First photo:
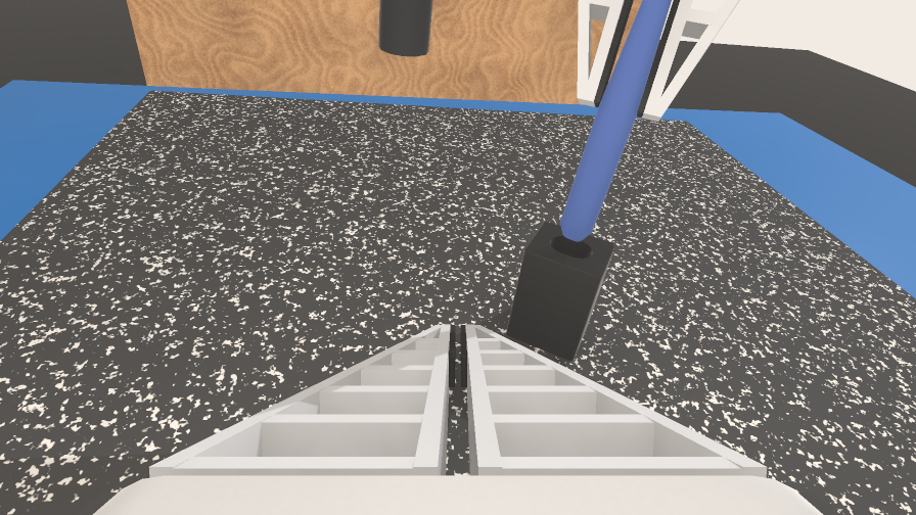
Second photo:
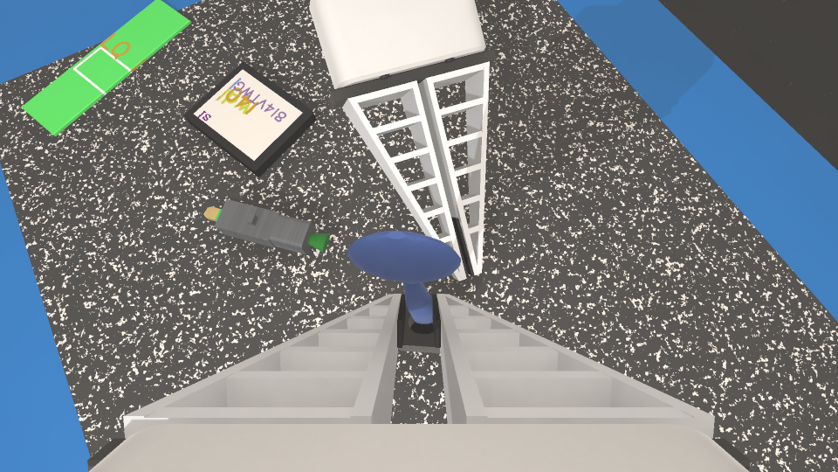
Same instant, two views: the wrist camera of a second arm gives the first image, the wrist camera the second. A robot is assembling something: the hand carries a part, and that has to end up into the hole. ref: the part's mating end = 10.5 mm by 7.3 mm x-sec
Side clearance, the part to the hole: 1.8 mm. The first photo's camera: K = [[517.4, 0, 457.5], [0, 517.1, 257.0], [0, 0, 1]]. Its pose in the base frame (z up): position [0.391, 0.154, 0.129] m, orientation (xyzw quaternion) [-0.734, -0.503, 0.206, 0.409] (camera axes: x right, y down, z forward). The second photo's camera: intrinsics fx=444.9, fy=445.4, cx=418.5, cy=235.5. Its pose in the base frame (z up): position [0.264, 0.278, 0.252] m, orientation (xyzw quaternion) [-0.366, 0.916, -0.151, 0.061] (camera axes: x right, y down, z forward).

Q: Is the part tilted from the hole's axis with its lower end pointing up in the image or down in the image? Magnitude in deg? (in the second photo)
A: up, 1°
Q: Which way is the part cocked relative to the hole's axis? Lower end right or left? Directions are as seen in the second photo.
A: right
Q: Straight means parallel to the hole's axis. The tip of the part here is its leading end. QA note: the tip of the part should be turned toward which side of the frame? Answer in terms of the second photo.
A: Left
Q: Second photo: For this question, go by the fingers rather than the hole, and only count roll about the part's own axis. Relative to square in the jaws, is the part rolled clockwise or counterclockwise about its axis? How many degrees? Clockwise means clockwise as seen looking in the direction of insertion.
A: clockwise, 2°
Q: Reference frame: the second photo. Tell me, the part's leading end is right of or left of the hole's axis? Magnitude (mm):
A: right, 0.4 mm
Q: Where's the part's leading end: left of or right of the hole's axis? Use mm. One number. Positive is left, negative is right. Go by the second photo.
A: -0.4
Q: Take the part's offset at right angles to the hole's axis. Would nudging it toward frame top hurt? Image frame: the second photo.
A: Yes
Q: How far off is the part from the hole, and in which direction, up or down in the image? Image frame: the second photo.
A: 1.8 mm up
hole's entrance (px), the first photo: [571, 246]
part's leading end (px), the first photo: [572, 236]
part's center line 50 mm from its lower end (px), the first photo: [628, 81]
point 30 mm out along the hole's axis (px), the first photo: [595, 163]
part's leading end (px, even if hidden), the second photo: [424, 316]
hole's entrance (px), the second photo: [423, 322]
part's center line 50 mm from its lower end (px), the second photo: [417, 298]
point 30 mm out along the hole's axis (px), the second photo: [423, 312]
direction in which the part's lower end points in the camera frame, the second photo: [0.06, 0.31, 0.95]
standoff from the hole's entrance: 4.9 mm
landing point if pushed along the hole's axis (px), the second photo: [424, 318]
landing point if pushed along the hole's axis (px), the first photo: [568, 249]
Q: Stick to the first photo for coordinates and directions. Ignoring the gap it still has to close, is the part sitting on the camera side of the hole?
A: Yes
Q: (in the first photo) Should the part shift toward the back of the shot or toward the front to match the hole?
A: Toward the back
